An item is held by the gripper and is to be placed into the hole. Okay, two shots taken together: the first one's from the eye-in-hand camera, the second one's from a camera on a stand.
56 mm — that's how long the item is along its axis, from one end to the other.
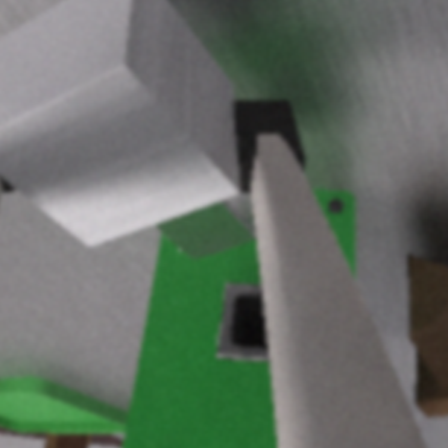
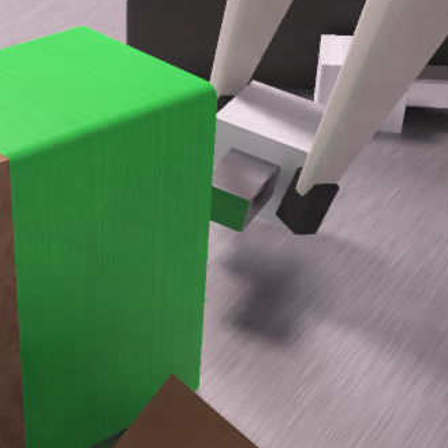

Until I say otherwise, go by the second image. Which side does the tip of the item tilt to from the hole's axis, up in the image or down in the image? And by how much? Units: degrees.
down, 14°

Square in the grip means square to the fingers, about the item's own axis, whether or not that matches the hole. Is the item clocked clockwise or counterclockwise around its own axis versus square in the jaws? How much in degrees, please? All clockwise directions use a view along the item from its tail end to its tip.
clockwise, 3°

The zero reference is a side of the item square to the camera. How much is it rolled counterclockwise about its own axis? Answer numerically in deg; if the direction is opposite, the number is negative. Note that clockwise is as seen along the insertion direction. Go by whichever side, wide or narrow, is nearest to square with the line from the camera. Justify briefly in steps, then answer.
Across its tip, its midline runs from (195, 196) to (245, 217)
Square to the camera, that would run from (199, 188) to (240, 225)
So it's rolled about 23° clockwise
=> -23

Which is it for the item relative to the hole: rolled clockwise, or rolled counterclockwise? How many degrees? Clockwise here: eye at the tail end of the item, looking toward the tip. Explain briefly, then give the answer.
Across its tip, its midline runs from (195, 196) to (245, 217)
Matched to the hole, that would run from (195, 200) to (246, 213)
So it's rolled about 9° counterclockwise
=> counterclockwise, 9°

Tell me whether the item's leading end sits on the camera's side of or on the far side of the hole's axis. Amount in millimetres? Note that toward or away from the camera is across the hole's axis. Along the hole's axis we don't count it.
far side, 12.3 mm

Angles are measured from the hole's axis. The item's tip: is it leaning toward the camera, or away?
toward

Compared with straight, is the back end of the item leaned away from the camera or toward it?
Away from the camera
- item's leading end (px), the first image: (224, 228)
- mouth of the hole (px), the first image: (271, 321)
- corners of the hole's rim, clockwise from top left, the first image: (236, 293), (310, 297), (307, 349), (230, 344)
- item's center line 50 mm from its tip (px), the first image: (73, 74)
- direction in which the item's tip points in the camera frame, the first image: [0.55, 0.58, 0.60]
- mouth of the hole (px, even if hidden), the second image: (157, 233)
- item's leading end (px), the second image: (220, 206)
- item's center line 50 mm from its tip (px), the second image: (281, 140)
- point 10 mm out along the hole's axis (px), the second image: (187, 221)
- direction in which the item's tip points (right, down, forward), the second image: [-0.51, 0.47, -0.72]
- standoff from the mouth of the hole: 31.5 mm
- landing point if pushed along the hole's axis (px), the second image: (133, 243)
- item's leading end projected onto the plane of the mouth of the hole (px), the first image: (235, 290)

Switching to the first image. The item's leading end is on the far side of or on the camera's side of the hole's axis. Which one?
far side

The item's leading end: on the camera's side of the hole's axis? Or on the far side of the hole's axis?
far side

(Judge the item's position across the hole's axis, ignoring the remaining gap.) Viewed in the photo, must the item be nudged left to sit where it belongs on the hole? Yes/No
No

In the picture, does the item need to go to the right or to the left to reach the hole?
It needs to go to the right.
